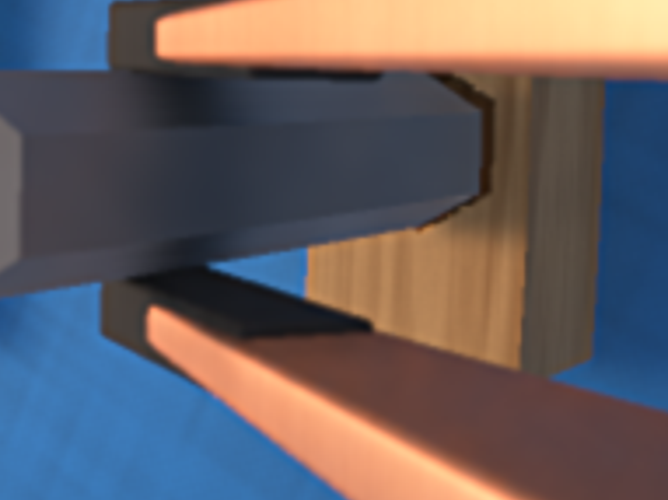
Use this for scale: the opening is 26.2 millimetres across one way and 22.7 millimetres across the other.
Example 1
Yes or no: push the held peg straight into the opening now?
No. Shift the held peg 1 mm up in the image. Then guide it straight in.
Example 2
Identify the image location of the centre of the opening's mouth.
(423, 143)
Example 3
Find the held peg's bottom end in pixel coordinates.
(419, 149)
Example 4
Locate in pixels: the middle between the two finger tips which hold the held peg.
(161, 170)
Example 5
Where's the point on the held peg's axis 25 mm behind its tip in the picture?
(336, 157)
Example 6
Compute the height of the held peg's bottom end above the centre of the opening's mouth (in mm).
1
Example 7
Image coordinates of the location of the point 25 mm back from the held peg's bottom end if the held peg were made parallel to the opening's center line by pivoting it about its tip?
(335, 156)
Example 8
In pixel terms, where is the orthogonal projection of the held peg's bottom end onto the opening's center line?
(419, 143)
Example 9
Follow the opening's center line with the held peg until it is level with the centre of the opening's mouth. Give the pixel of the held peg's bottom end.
(423, 149)
